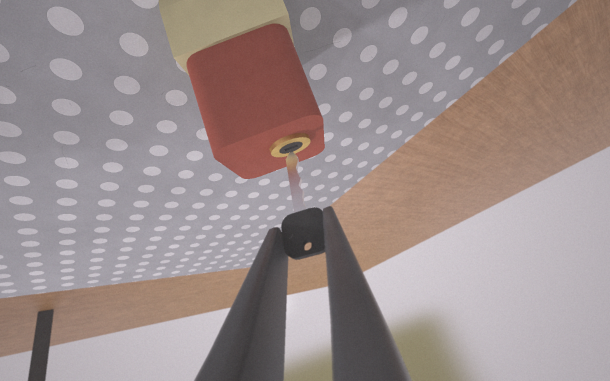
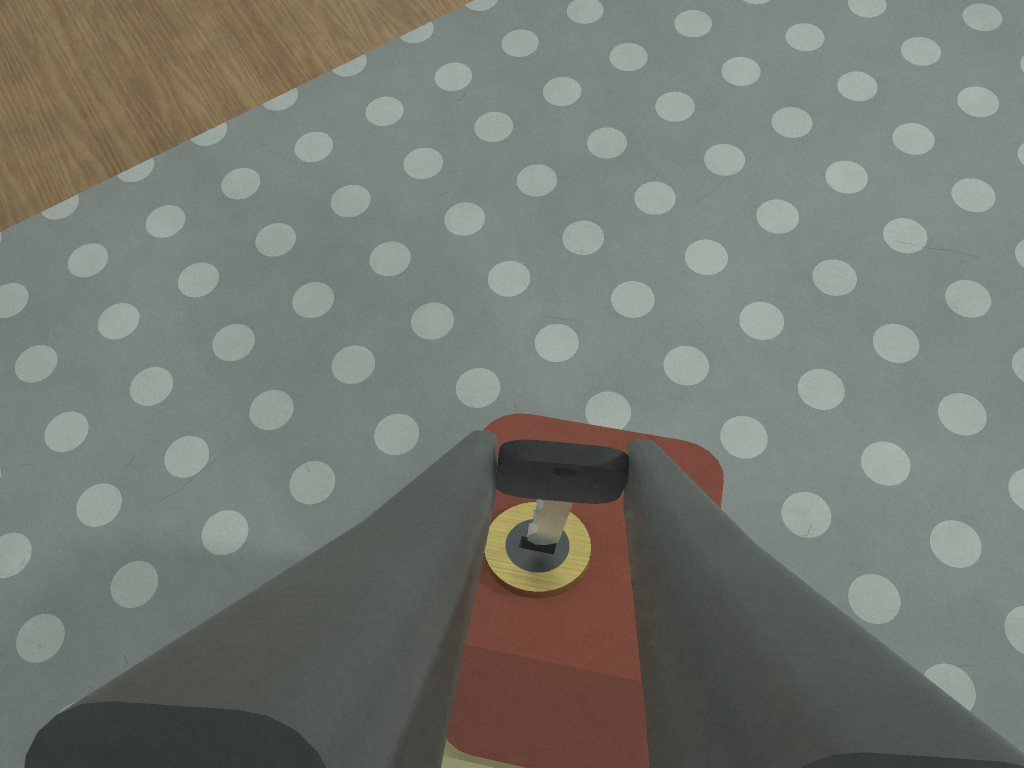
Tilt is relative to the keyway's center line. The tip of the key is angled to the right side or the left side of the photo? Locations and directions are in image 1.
It is angled to the right side.

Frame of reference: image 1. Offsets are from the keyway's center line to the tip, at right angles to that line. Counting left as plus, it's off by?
0.7 mm

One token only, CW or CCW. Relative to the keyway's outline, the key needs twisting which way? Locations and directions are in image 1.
CW

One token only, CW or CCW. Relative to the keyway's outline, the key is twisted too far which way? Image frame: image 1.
CCW

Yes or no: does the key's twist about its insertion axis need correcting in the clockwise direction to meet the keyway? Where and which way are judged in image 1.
Yes

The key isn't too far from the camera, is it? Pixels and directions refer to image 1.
No, it isn't.

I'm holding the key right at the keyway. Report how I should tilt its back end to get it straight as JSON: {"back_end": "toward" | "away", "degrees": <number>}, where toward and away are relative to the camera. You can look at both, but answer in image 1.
{"back_end": "away", "degrees": 20}
